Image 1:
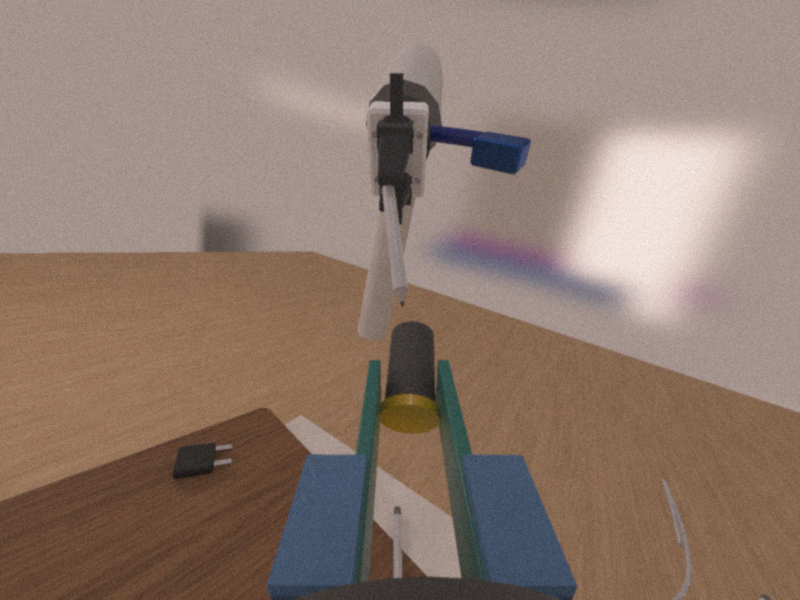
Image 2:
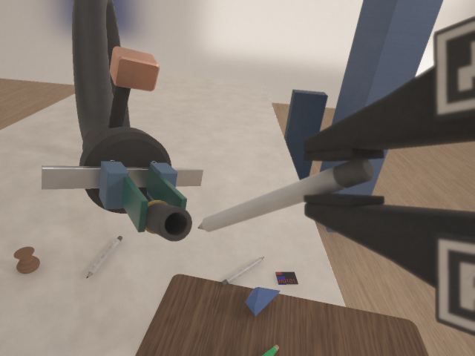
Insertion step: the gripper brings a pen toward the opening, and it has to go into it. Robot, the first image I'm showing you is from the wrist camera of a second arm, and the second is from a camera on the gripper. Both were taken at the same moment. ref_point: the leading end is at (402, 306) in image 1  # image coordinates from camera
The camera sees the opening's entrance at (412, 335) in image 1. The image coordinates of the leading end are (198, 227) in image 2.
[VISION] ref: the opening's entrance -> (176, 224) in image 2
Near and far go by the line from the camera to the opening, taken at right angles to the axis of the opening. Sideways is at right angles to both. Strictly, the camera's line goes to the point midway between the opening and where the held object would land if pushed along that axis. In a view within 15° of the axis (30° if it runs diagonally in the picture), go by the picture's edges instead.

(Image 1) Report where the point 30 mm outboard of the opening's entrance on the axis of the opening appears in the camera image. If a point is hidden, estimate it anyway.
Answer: (414, 291)

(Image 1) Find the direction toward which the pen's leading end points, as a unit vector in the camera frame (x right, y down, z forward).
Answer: [0.10, 0.86, -0.50]

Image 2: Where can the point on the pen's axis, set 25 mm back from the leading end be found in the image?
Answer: (226, 217)

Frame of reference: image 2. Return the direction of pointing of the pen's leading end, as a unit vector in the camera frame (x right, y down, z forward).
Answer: [-0.62, 0.31, 0.72]

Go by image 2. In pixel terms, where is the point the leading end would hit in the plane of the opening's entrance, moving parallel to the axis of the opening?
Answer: (185, 223)

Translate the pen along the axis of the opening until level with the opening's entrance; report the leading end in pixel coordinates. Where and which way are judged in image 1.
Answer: (400, 334)

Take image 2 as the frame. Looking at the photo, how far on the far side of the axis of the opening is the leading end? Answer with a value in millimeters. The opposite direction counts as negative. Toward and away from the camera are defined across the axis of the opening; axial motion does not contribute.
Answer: 5.2

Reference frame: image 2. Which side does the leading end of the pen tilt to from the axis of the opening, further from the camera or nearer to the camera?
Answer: Nearer

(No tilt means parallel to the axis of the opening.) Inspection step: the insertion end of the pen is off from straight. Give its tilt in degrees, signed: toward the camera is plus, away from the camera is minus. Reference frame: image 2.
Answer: 2°

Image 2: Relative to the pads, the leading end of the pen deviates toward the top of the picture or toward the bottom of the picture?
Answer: Down

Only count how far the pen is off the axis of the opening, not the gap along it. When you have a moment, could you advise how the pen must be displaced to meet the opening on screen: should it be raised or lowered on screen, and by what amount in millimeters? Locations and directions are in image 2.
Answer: Lowered, 2.3 mm

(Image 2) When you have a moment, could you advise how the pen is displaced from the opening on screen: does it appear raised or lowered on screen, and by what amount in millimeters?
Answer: Raised, 2.3 mm

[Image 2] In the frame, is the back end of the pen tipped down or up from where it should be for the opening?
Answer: up
